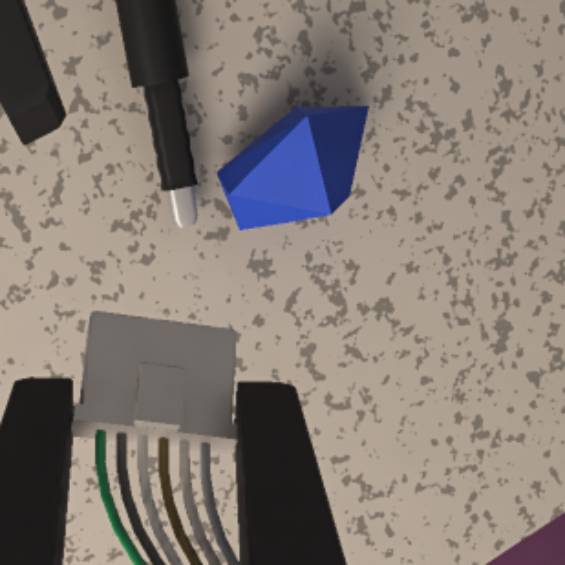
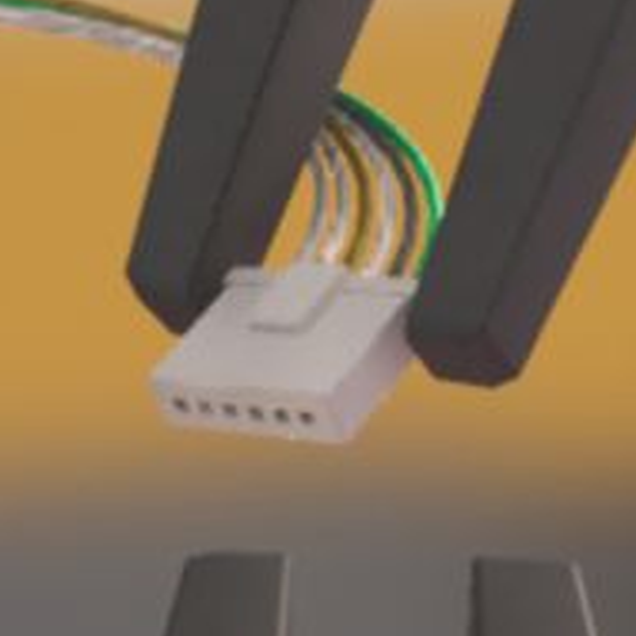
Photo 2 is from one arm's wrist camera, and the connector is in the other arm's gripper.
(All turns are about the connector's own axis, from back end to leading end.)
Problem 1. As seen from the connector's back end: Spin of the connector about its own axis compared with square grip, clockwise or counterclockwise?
Clockwise
